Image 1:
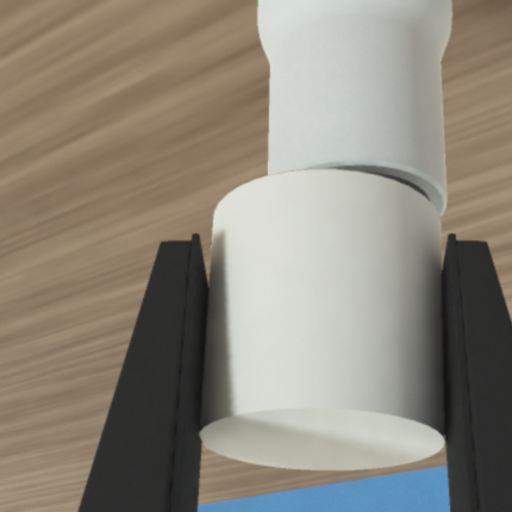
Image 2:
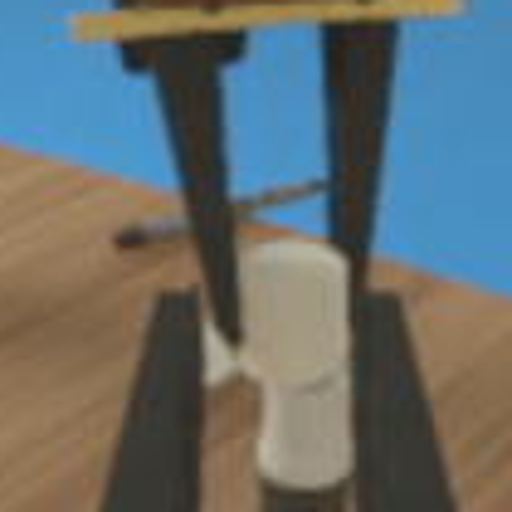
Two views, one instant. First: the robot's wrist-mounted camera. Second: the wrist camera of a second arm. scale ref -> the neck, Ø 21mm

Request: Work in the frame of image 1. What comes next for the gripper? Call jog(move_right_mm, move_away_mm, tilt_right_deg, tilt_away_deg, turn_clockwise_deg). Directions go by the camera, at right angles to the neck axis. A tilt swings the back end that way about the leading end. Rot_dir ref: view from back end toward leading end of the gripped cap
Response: jog(3.5, 0.8, 1, 0, 0)
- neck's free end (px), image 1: [357, 208]
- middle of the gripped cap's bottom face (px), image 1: [326, 224]
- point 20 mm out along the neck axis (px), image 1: [359, 370]
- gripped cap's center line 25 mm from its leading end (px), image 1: [321, 433]
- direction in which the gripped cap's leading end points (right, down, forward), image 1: [0.02, -0.94, 0.34]
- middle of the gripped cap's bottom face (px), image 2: [292, 358]
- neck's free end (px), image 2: [306, 366]
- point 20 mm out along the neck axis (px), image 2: [307, 295]
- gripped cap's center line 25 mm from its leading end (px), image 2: [290, 269]
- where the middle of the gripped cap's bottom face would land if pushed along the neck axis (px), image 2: [292, 366]
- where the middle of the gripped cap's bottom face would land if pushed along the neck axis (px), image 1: [326, 205]
